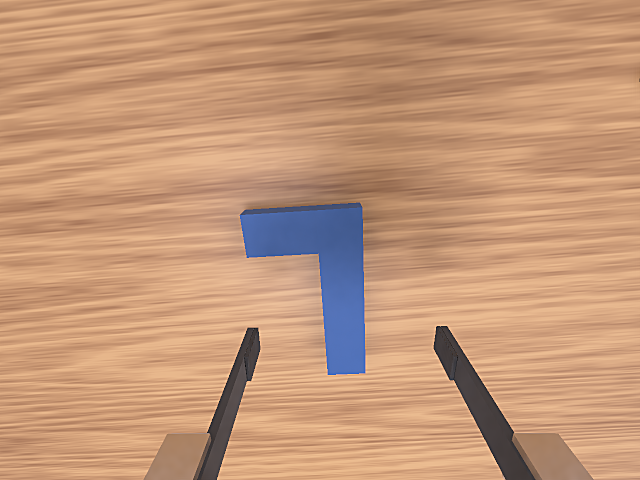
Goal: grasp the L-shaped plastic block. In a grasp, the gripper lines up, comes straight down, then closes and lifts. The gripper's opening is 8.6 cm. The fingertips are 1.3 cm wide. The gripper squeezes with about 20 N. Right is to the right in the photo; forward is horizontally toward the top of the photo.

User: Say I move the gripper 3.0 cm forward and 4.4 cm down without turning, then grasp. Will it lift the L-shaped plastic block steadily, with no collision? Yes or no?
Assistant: No

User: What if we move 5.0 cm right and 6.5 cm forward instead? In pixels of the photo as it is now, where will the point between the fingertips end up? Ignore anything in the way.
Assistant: (472, 210)

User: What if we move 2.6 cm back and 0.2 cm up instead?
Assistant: (345, 382)
